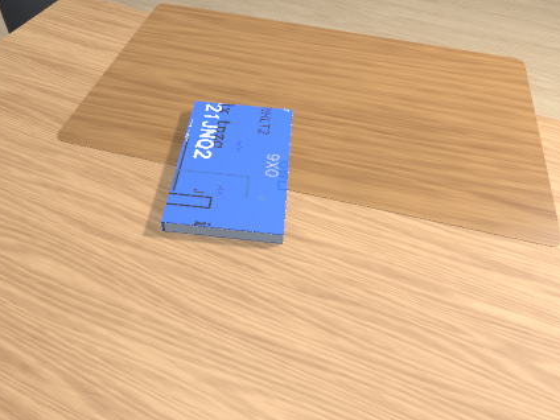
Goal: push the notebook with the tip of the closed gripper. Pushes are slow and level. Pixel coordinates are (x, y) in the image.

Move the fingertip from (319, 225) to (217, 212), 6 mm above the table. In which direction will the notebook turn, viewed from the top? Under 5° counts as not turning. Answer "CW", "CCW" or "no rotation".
CW
